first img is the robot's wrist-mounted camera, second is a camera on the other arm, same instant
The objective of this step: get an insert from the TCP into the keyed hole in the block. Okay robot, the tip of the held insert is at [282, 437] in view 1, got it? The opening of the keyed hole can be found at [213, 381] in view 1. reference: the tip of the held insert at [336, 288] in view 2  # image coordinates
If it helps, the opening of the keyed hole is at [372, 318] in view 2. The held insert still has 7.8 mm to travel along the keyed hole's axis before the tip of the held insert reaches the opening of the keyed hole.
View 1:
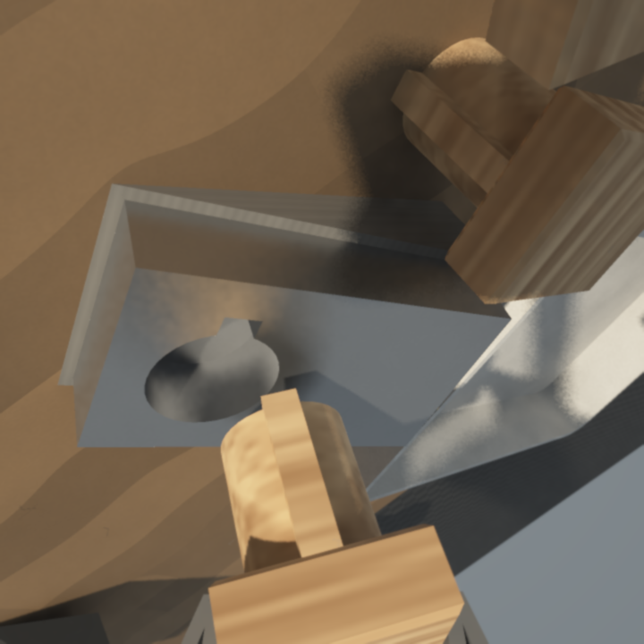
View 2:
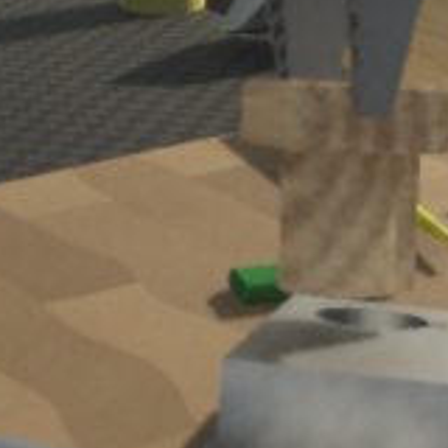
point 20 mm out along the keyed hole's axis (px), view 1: [236, 476]
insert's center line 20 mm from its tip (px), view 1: [309, 536]
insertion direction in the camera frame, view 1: [-0.30, -0.71, 0.64]
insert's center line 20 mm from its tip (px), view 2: [340, 190]
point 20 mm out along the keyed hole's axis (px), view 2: [381, 225]
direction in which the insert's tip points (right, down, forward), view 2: [-0.04, 0.99, 0.15]
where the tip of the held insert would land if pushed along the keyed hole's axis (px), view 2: [333, 326]
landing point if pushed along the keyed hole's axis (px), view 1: [272, 405]
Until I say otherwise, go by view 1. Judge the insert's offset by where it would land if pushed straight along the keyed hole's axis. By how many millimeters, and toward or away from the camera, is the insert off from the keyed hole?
12.8 mm away from the camera.
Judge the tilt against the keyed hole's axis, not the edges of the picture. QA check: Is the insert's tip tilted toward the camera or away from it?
The tip is tilted 2° toward the camera.
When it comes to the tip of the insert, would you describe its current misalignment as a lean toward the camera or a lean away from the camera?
Toward
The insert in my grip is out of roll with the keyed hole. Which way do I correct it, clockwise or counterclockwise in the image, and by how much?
Clockwise, by 26°.
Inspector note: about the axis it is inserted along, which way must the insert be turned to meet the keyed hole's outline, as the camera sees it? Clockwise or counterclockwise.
clockwise
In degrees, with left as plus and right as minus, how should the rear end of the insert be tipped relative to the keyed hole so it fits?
-2°
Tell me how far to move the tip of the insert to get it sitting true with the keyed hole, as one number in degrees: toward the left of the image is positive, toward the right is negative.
2°
